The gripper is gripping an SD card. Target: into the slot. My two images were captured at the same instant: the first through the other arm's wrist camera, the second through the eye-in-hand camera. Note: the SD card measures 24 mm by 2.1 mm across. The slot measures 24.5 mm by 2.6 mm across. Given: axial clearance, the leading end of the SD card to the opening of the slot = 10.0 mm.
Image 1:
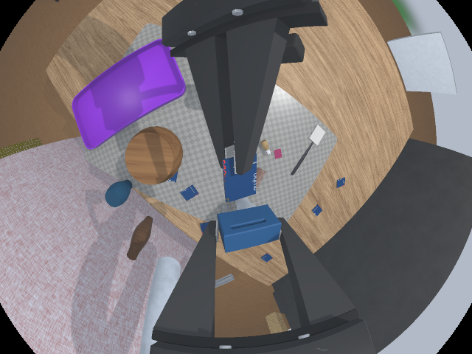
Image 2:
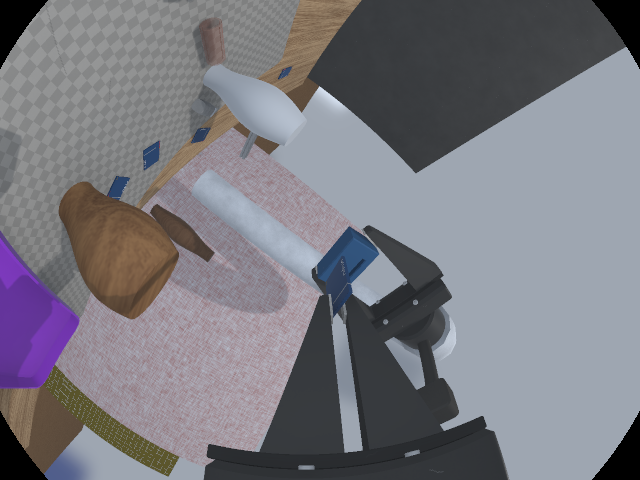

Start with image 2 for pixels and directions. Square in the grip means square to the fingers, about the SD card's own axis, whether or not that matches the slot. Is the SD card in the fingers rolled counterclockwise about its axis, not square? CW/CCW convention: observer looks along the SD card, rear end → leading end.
No
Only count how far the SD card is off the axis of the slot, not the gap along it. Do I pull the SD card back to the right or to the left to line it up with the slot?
right
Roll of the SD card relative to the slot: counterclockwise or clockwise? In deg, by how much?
11 degrees counterclockwise
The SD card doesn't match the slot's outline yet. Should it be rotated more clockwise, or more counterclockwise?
It should be rotated more clockwise.
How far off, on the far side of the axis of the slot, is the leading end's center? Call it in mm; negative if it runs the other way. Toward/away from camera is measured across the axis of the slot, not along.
-13.4
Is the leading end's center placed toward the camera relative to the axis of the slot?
Yes
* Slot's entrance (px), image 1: [248, 223]
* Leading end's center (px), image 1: [241, 197]
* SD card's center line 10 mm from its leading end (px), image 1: [240, 185]
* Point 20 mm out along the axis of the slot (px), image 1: [249, 199]
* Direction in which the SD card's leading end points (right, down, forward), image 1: [0.04, 0.89, 0.46]
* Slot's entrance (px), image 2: [352, 271]
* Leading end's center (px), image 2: [334, 269]
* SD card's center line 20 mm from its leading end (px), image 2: [337, 291]
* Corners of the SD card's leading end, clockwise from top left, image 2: [341, 255], [344, 256], [328, 282], [325, 282]
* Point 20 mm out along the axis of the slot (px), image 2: [357, 290]
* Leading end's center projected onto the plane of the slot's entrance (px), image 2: [333, 260]
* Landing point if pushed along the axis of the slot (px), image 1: [241, 208]
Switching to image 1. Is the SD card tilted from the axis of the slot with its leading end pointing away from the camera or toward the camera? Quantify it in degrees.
1 degree away
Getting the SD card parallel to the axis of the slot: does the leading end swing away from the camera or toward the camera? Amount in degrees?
1 degree toward
